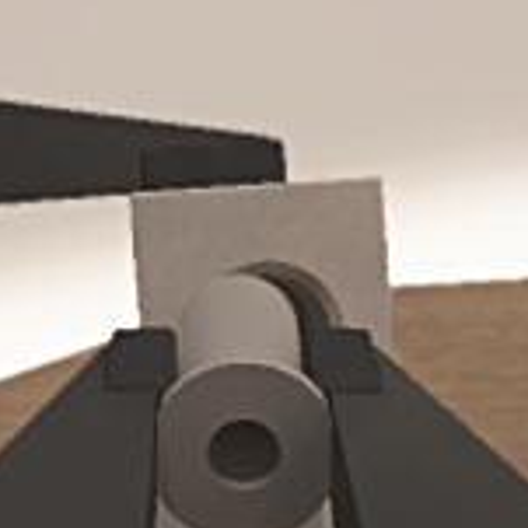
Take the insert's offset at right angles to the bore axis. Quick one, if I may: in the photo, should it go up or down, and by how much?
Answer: Down, 0.8 mm

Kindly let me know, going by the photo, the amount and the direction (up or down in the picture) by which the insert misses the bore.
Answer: Up, 0.8 mm

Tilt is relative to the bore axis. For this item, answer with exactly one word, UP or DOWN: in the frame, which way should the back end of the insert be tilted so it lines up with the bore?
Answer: UP

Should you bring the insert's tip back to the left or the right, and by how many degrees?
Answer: The left, 2°

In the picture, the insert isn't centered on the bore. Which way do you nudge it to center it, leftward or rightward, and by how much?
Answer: Rightward, 4.3 mm

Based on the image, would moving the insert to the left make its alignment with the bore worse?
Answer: Yes
